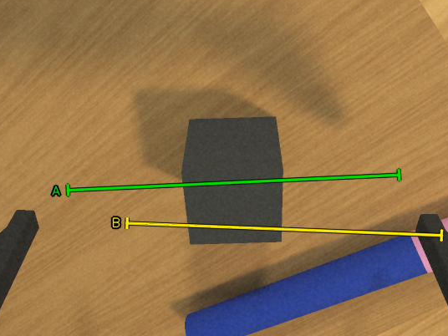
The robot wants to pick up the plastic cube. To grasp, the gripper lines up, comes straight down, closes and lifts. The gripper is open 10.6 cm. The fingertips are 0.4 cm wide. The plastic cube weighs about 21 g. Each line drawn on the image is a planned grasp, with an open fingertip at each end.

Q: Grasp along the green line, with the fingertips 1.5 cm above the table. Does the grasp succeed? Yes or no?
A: Yes
